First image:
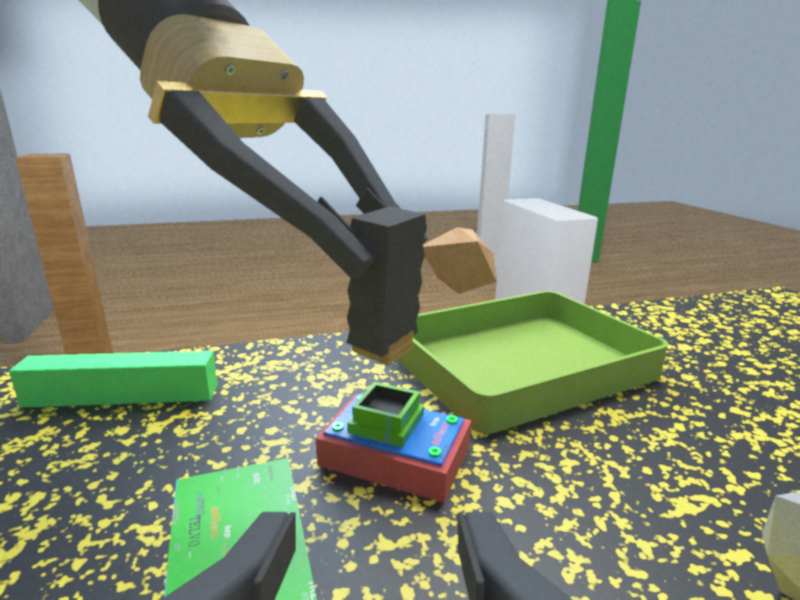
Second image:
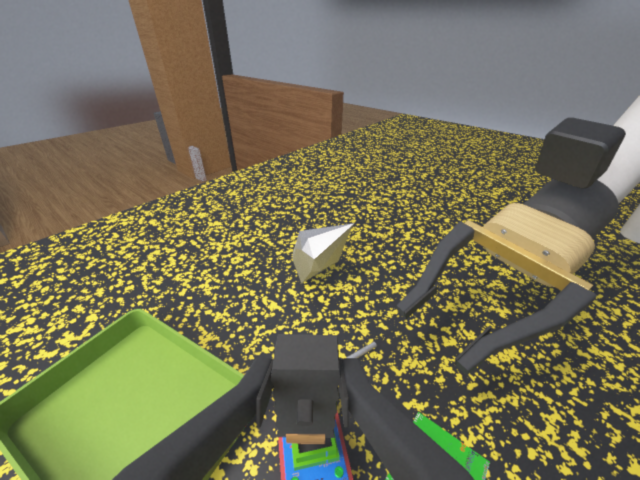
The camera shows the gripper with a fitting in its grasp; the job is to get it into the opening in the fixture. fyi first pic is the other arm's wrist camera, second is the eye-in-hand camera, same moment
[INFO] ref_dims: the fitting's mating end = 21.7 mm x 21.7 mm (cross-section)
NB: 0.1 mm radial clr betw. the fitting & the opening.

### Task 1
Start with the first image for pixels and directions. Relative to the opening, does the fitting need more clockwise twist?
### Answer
No.
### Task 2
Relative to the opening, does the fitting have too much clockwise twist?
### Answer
Yes.
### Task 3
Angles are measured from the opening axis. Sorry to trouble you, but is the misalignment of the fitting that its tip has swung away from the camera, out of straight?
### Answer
Yes
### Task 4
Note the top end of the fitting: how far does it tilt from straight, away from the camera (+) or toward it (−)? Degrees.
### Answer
-3°
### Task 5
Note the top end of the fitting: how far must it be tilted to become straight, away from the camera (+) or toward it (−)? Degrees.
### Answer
3°
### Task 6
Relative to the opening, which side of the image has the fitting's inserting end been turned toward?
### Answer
Left
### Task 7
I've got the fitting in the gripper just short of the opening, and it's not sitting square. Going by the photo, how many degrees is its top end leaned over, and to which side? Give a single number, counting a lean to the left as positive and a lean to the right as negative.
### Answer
-3°
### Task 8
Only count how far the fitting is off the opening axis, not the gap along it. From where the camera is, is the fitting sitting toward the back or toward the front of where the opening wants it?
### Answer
back
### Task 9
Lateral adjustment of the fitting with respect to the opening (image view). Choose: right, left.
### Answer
Right
